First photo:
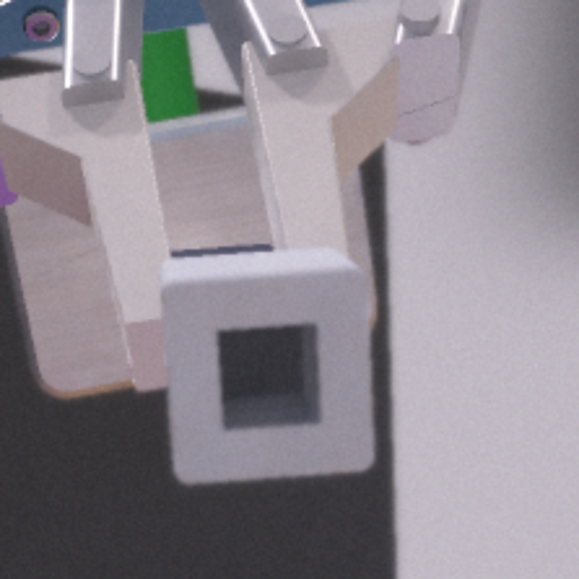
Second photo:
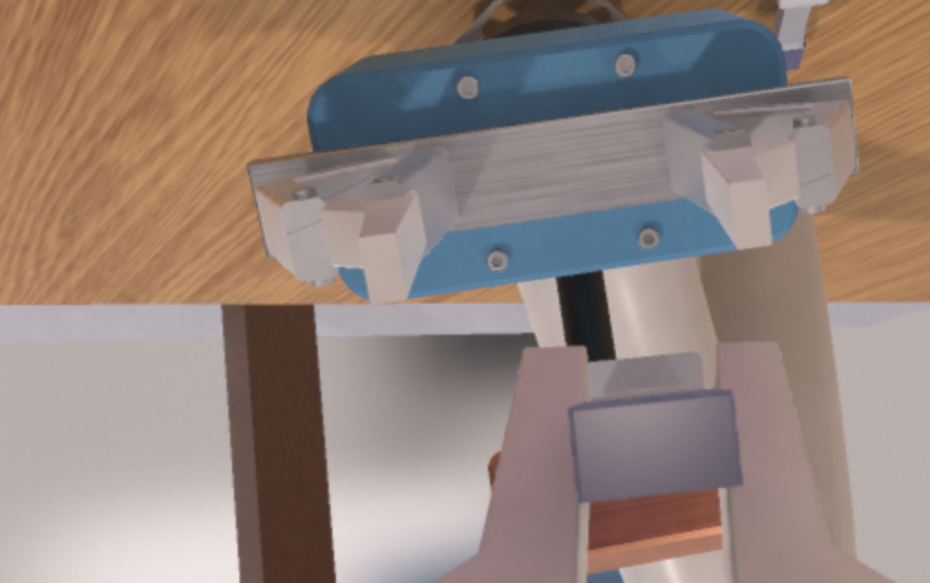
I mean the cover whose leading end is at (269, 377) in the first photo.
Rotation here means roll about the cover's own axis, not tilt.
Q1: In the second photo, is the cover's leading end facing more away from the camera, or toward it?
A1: Away

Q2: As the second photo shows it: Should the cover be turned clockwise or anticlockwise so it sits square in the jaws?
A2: Clockwise

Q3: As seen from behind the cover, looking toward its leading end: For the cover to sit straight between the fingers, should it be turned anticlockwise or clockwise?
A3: Clockwise
